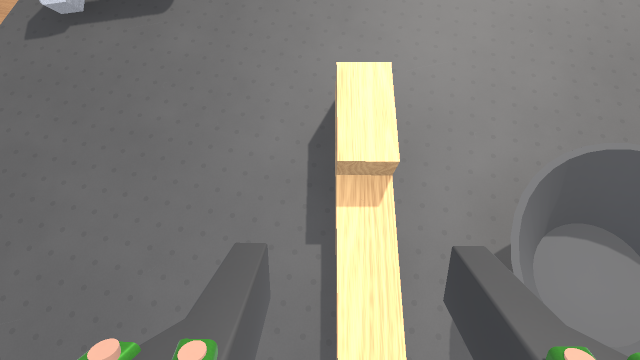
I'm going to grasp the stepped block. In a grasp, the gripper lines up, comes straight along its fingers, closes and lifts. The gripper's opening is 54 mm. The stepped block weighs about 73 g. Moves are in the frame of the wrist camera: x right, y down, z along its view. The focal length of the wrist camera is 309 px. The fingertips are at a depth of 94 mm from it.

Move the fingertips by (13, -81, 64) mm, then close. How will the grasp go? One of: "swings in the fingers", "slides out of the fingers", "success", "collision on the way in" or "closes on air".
closes on air

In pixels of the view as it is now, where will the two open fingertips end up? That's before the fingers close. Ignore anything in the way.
(315, 76) and (421, 76)
